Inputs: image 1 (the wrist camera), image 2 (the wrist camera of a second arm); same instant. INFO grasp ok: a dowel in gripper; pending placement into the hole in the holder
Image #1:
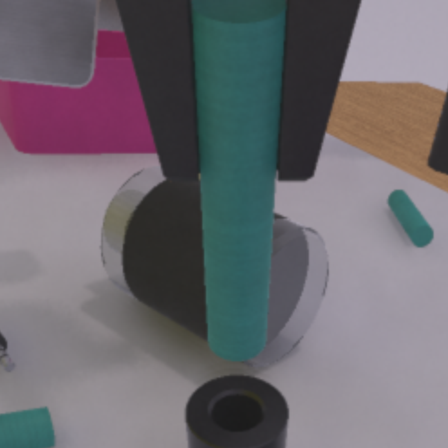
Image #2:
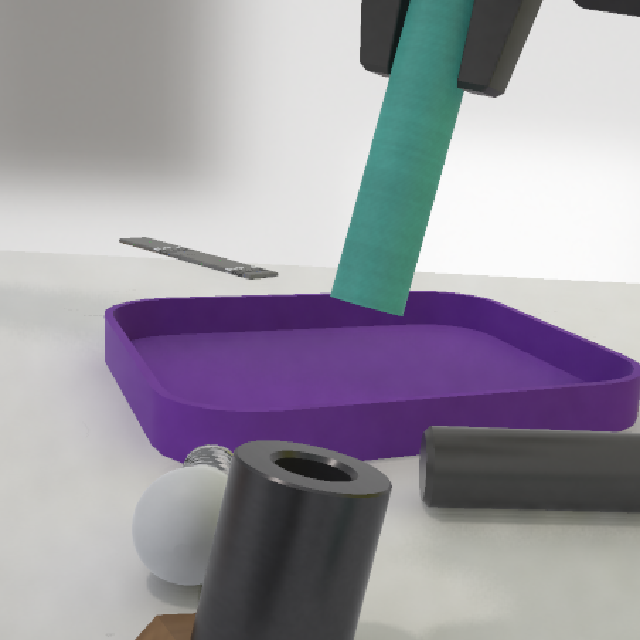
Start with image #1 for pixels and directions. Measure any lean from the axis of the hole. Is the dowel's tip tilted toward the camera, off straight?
No.
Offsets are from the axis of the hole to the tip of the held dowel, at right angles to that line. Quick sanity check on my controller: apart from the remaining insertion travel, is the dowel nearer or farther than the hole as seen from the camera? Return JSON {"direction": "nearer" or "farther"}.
{"direction": "nearer"}
